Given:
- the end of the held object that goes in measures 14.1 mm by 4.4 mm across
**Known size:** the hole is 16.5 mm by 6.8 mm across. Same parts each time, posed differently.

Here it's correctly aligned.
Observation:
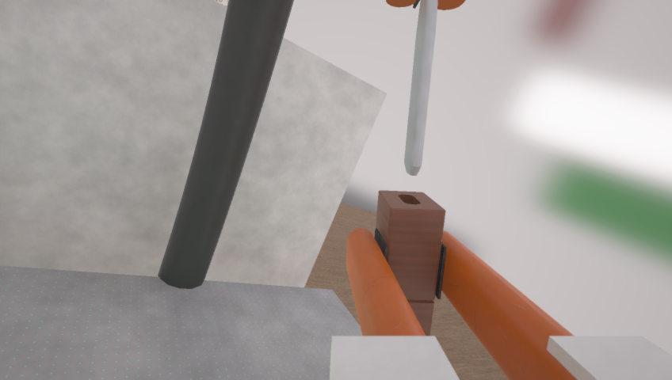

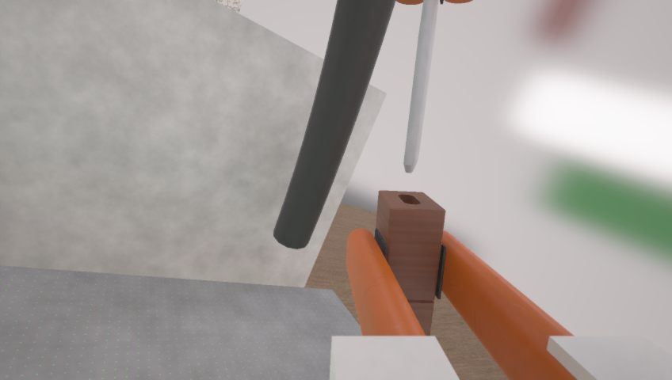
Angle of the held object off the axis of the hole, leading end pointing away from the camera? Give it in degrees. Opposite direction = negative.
7
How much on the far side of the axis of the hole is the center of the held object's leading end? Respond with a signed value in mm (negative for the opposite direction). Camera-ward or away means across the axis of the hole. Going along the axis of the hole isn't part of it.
6
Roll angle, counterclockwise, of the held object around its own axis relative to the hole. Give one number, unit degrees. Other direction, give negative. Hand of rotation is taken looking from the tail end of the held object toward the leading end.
-23
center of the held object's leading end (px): (409, 170)
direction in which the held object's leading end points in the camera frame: [-0.05, 0.94, 0.33]

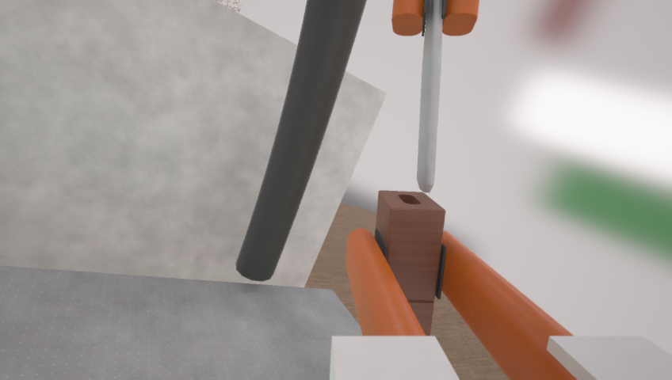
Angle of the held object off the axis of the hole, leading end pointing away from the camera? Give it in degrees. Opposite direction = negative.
1
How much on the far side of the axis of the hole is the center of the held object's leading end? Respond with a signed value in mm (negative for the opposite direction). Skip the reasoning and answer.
9
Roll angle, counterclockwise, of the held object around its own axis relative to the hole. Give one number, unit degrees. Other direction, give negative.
0
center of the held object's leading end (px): (424, 190)
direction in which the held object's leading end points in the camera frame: [0.01, 0.98, 0.22]

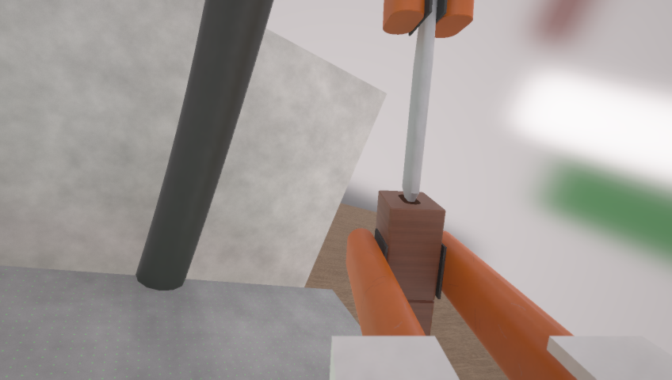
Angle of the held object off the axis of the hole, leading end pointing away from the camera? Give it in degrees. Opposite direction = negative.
0
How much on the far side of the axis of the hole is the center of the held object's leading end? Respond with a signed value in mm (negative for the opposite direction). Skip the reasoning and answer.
-1
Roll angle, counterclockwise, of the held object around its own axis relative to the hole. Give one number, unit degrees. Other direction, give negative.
0
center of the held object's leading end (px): (409, 199)
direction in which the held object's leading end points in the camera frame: [-0.05, 0.98, 0.21]

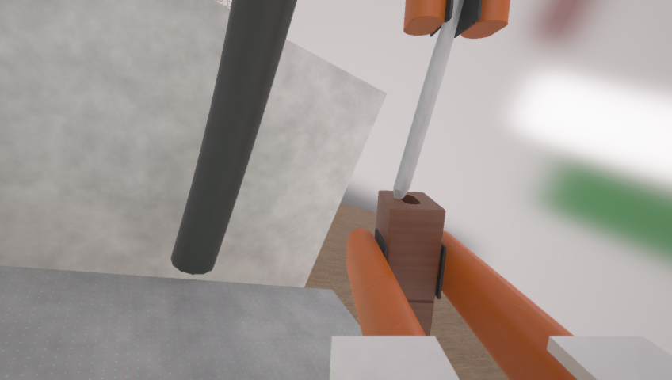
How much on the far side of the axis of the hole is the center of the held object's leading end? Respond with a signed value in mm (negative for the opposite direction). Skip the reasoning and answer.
-1
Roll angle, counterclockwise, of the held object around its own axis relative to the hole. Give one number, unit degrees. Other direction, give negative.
-26
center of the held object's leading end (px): (398, 197)
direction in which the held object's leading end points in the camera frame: [-0.24, 0.95, 0.22]

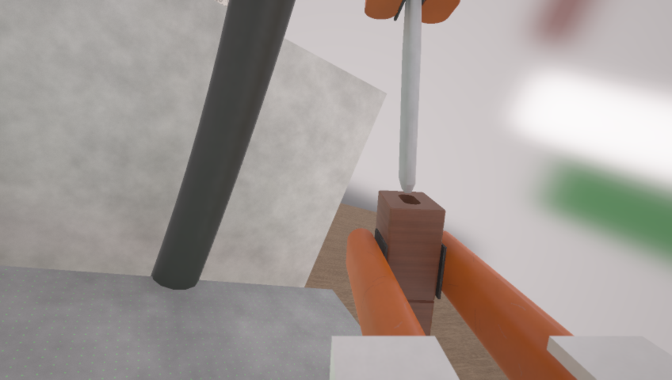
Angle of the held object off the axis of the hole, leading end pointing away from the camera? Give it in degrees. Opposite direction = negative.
4
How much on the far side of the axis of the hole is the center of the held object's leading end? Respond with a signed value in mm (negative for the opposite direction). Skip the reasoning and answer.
-3
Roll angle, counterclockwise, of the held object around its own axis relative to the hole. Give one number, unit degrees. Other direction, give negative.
-1
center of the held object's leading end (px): (406, 190)
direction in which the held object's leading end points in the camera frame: [0.02, 0.96, 0.27]

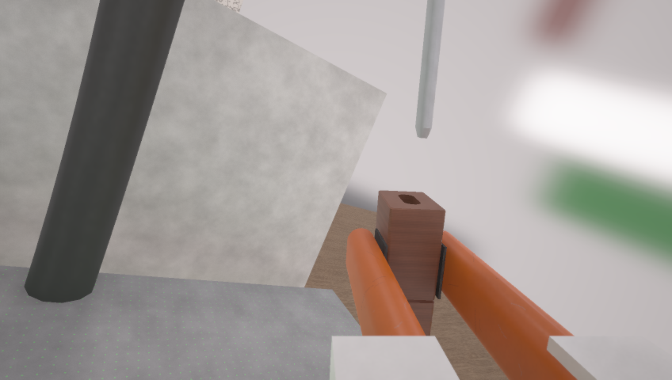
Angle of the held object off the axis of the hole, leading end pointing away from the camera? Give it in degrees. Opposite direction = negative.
0
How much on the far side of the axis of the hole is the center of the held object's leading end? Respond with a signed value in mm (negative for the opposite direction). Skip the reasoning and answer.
5
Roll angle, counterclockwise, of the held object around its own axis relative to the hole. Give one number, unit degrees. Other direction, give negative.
-4
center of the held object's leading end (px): (422, 137)
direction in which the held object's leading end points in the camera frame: [-0.05, 0.98, 0.22]

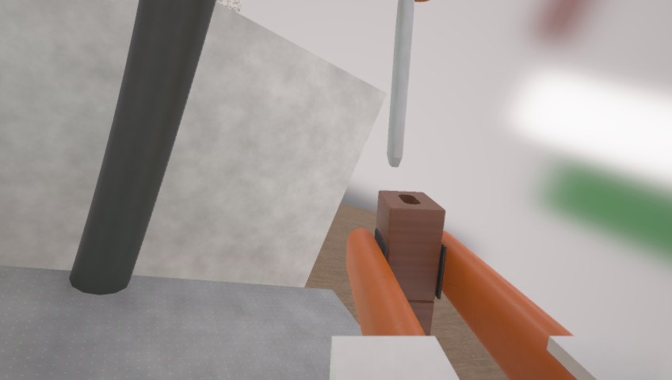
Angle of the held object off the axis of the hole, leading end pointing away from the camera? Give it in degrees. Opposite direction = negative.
0
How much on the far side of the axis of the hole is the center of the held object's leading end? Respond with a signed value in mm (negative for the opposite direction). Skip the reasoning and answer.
-2
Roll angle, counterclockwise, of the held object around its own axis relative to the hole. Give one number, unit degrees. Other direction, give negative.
-1
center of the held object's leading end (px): (393, 165)
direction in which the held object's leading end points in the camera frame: [-0.04, 0.98, 0.22]
